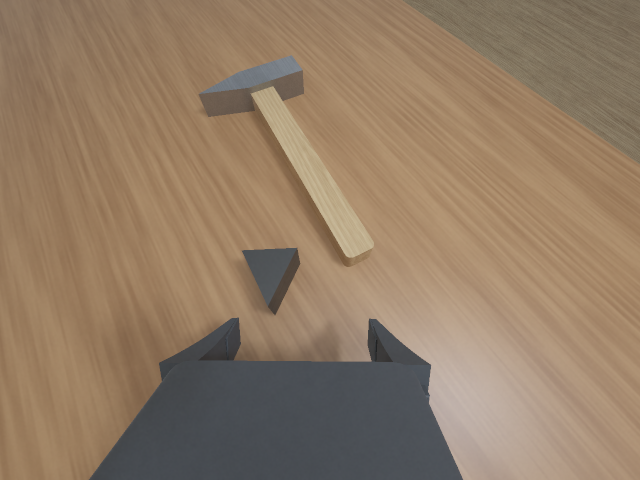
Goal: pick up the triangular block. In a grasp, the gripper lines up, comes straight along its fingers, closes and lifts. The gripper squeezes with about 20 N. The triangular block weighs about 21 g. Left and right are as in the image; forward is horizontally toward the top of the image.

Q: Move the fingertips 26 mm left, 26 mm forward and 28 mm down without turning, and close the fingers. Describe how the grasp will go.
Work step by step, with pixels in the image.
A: Open fingertips: [217, 297] and [321, 297]
Their height above the table: 14 mm
Way in: clear.
The fingers overlap it by 19 mm from their tips.
Width at the pads: 14 mm
Once gripped, the pads press on it about 25° from head-on.
Weight: about 21 g
Center of mass: [272, 274]
The pads can hold that.
Answer: It's held firmly, and lifts cleanly.

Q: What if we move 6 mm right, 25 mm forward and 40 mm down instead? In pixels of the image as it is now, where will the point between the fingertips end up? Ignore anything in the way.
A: [316, 303]

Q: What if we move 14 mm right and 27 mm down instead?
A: [328, 336]

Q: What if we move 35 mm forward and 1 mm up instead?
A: [305, 271]

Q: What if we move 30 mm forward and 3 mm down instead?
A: [305, 281]

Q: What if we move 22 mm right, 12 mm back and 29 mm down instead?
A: [340, 357]

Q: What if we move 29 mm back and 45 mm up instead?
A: [295, 394]

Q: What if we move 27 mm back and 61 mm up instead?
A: [291, 392]
